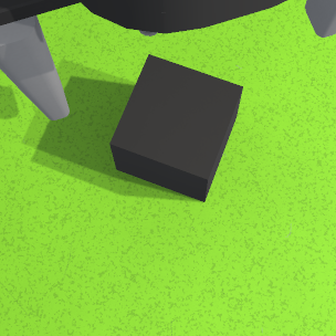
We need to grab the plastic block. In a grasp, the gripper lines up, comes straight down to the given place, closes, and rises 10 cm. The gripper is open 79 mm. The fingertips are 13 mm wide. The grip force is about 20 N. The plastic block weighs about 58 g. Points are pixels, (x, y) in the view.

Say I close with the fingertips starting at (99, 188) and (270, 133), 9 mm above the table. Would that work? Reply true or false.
false
